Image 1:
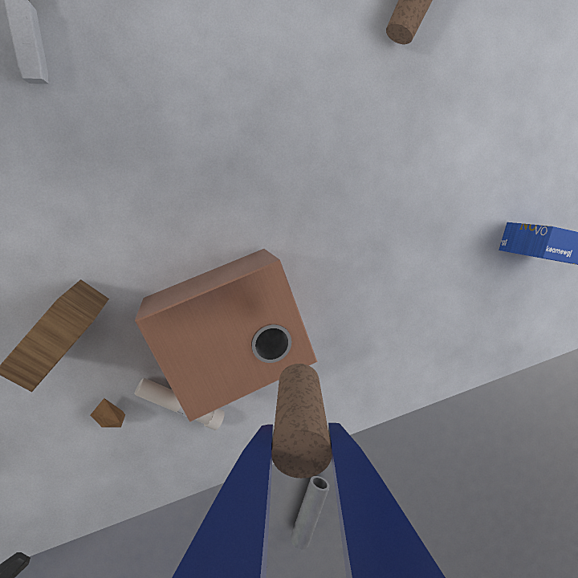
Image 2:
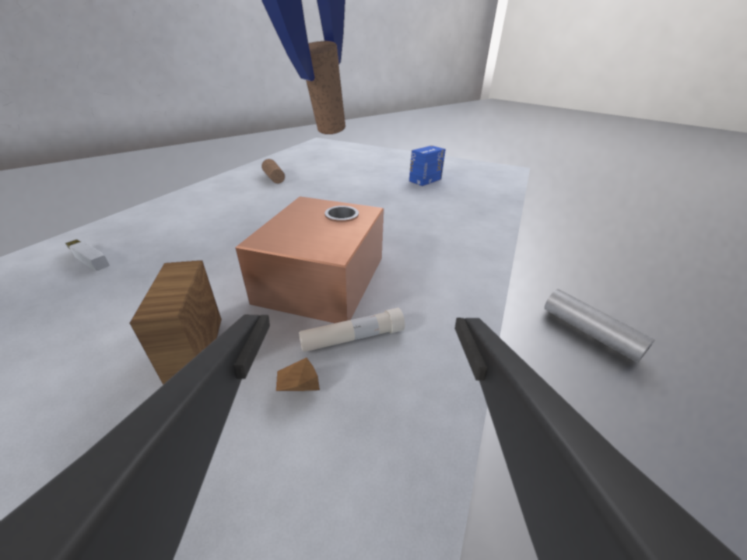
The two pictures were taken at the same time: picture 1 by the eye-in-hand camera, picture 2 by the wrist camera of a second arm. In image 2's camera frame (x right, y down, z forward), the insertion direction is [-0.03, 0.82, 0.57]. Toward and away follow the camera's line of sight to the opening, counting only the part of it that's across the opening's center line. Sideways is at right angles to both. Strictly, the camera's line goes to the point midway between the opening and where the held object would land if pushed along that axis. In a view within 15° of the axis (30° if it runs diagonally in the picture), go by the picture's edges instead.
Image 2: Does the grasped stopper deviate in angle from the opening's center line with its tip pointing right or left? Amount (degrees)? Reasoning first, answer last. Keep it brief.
Tip at (331, 127)
30 mm back along its center line: (322, 73)
If it were straight, that would be at (328, 70)
The difference has a component of 6.7 px left
At about 1.83 px/mm, that's 6.7 / 1.83 = 3.7 mm
Its rear end leans asin(3.7 / 30) = 7° that way, so its tip points right
Answer: Right, 7°
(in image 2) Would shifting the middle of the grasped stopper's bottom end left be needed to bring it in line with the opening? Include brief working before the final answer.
Tip at (331, 127), opening at (341, 212)
Gap along the axis ≈ 54.8 mm
Pushed straight in, it lands at (335, 210)
Its miss has a component of 6.2 px left
Scale that way ≈ 1.43 px/mm
Offset = 6.2 / 1.43 = 4.3 mm
Answer: No
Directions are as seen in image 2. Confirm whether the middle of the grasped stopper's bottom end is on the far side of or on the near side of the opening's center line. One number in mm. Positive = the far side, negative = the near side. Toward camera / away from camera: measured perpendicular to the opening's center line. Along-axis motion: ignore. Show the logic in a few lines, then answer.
Image 2: tip at (331, 127), opening at (341, 212)
Image 1: tip at (299, 381), opening at (272, 344)
Let g be the gap along the axis, d the offset away from image 2's camera, and s the offset to the right in image 2
s ≈ -4.3 mm
In image 2 it looks 51.3 mm out along the axis: 0.91 g + 0.41 d = 51.3
In image 1 it looks 2.1 mm across the axis (right is positive): 0.97 d + 0.26 s = 2.1
Solving: g = 54.9 mm, d = 3.3 mm
Answer: 3.3
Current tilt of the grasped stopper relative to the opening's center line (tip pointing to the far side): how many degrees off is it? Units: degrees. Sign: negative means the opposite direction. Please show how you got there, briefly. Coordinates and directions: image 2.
If it were straight, the grasped stopper would be seen about 79° from end-on
It's seen about 64° from end-on
Its rear end leans 79 - 64 = 15° to the near side, so its tip points to the far side
Answer: 15
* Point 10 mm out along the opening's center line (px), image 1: (276, 351)
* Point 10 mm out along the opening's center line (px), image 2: (341, 198)
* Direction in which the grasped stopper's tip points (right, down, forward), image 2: [0.06, 0.63, 0.77]
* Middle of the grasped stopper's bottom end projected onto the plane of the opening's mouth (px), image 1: (271, 335)
